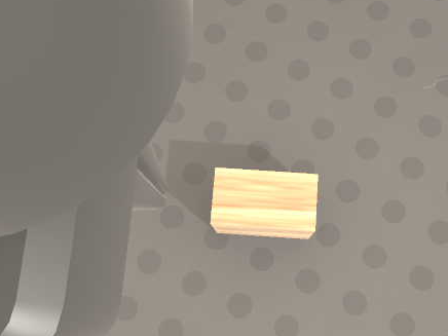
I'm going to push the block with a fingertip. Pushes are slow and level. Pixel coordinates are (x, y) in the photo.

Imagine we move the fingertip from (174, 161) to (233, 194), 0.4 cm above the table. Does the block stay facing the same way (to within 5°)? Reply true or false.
true
